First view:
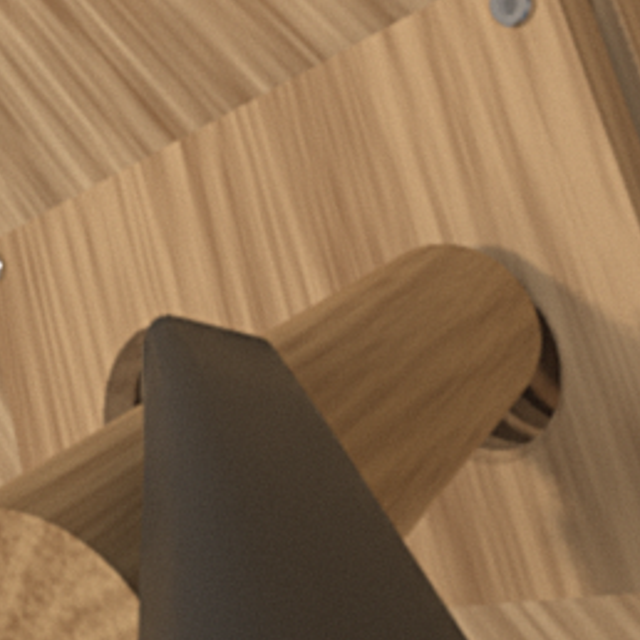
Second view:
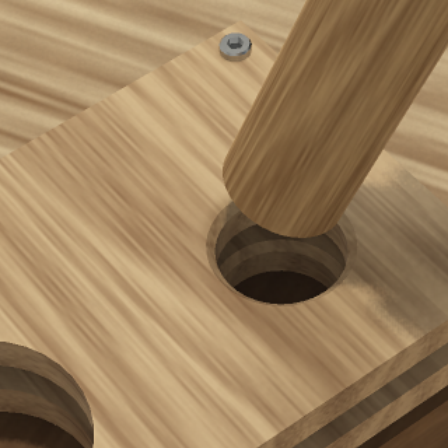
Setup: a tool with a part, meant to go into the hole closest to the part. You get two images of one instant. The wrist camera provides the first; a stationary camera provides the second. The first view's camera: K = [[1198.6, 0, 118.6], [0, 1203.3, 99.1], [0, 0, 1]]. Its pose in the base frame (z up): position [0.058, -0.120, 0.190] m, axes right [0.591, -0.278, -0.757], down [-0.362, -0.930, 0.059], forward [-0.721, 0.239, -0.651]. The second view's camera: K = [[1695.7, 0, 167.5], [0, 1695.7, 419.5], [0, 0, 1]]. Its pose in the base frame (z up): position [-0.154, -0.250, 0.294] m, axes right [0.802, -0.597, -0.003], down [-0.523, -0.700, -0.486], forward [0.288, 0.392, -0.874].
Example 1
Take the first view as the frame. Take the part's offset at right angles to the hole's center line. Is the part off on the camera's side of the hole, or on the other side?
the camera's side
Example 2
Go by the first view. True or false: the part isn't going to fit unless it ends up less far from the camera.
False
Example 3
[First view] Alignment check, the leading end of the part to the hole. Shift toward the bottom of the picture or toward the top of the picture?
Down
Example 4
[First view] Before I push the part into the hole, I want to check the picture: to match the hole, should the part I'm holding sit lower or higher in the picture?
lower
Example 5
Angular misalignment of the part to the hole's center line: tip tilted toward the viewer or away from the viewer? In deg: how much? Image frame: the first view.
Away, 17.9°
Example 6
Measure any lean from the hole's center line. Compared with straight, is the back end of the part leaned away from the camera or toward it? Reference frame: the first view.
Toward the camera
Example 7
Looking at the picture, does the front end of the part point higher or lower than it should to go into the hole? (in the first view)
higher
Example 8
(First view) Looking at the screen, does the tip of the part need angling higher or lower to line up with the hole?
Lower
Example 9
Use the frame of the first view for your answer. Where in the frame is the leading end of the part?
(449, 330)
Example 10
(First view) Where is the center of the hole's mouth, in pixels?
(475, 363)
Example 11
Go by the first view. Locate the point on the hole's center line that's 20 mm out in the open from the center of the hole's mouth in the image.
(378, 384)
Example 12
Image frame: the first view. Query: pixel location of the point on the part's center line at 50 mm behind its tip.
(296, 461)
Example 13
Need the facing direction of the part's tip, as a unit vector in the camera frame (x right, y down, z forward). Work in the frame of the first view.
[0.51, -0.07, 0.86]
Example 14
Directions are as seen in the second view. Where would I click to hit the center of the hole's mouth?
(281, 245)
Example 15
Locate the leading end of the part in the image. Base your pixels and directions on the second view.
(283, 185)
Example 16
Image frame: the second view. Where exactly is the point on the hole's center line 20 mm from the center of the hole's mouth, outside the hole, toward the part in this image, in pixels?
(282, 167)
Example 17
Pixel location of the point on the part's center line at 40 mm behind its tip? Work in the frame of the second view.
(380, 15)
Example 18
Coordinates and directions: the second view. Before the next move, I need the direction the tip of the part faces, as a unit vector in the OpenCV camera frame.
[-0.31, 0.53, 0.79]
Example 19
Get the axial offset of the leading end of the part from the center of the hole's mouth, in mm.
8.7 mm
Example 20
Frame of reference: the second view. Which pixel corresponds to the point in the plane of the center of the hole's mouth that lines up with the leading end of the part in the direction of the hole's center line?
(283, 218)
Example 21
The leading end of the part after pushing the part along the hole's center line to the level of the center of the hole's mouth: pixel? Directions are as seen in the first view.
(489, 323)
